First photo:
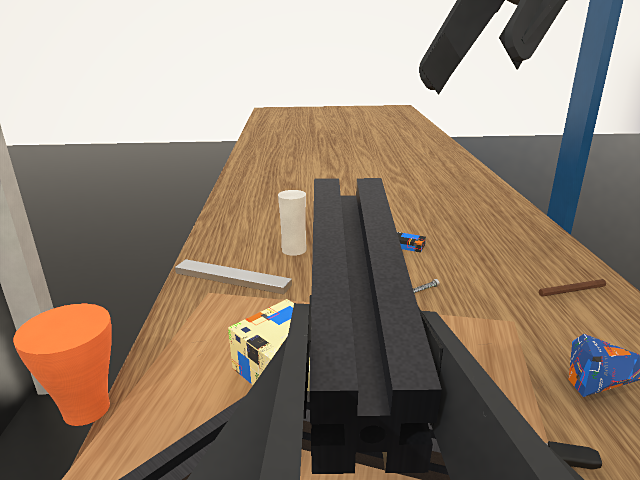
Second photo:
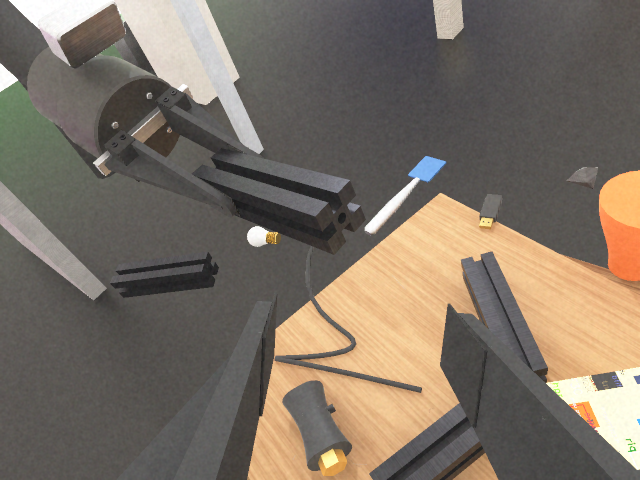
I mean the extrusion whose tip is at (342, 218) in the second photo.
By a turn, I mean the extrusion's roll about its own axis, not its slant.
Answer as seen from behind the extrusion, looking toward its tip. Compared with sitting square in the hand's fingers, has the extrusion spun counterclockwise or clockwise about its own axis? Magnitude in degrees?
counterclockwise, 4 degrees
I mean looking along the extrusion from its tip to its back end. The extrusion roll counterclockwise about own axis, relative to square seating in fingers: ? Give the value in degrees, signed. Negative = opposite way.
-4
